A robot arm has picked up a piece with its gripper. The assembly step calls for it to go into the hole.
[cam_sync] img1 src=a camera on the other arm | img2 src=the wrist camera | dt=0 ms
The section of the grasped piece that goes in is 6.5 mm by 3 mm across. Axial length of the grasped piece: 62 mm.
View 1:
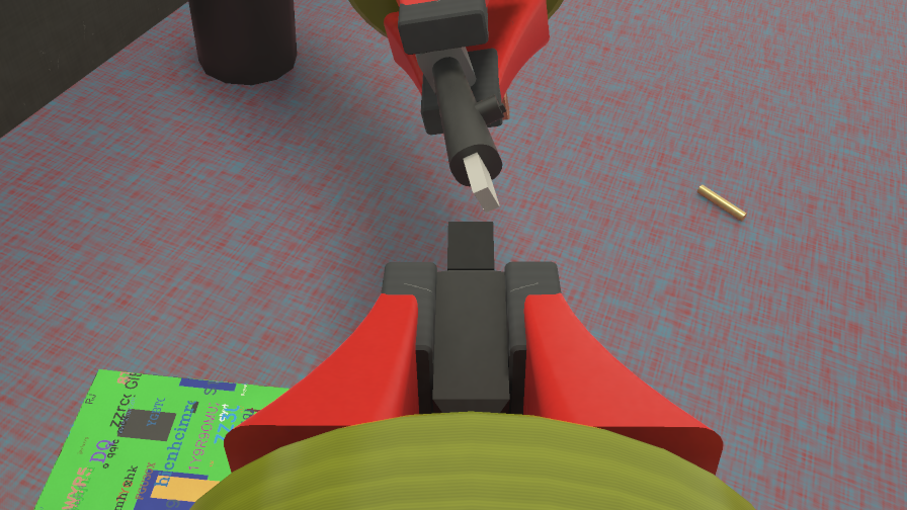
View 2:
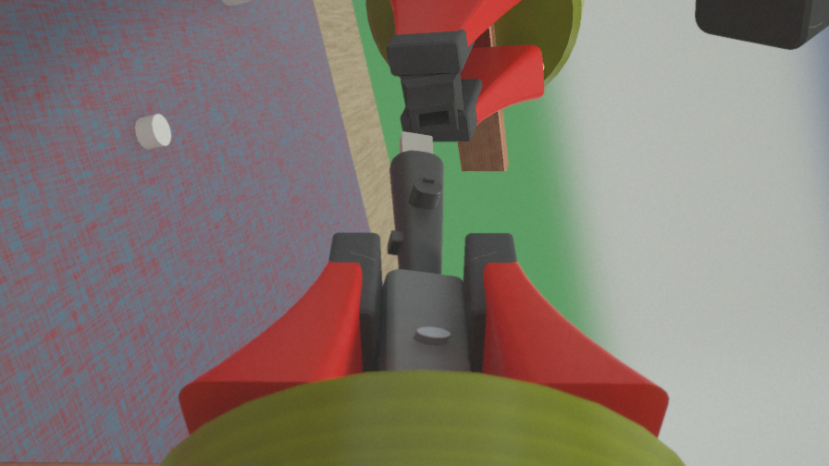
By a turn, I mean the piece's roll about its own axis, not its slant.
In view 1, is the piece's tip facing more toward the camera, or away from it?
toward

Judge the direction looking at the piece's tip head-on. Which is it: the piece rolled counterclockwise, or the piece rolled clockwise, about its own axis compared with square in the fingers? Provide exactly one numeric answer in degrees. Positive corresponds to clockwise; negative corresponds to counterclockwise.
-13

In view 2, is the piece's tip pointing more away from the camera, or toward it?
away

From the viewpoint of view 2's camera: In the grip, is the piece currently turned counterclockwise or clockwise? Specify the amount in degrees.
clockwise, 13 degrees
